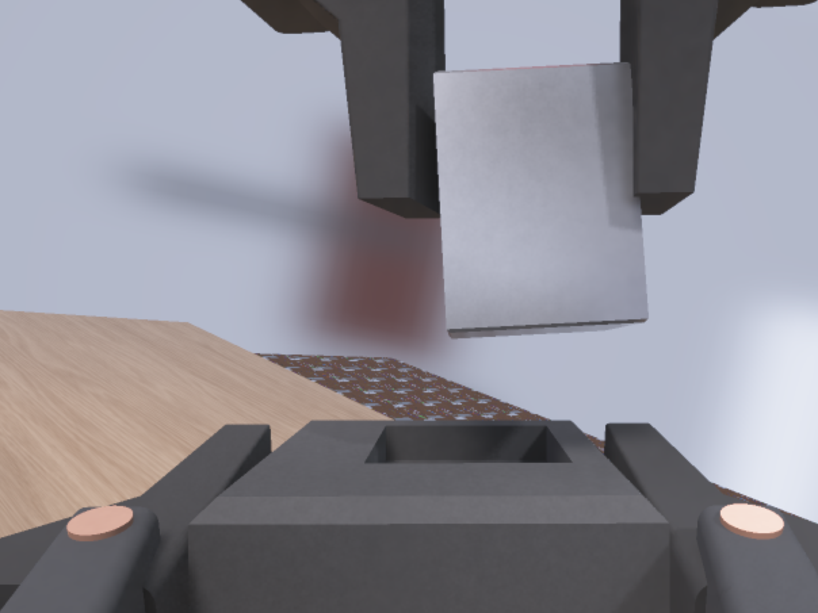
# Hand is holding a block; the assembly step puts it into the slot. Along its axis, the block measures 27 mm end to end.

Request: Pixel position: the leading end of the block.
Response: (536, 331)
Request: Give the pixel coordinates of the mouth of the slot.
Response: (467, 441)
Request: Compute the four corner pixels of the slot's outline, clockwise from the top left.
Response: (385, 425), (546, 425), (573, 462), (363, 463)
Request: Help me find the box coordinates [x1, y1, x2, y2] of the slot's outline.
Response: [363, 425, 573, 463]
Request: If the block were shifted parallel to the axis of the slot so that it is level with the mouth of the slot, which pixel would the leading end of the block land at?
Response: (536, 446)
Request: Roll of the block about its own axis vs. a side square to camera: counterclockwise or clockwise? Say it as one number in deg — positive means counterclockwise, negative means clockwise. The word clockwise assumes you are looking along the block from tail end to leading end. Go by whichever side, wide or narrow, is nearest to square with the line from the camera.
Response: +6.5
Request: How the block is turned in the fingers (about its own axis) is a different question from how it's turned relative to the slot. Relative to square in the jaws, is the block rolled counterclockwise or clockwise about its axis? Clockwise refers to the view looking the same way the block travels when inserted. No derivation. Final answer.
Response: counterclockwise
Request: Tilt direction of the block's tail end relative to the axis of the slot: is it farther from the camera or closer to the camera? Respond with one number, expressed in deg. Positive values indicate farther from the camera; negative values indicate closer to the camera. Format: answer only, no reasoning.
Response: +4.7
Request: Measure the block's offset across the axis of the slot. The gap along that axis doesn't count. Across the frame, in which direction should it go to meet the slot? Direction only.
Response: left
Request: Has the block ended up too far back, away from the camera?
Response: No
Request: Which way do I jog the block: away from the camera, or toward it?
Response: away
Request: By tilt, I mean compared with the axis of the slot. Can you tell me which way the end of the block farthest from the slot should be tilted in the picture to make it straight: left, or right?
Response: Right
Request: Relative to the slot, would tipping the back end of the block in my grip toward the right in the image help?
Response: Yes
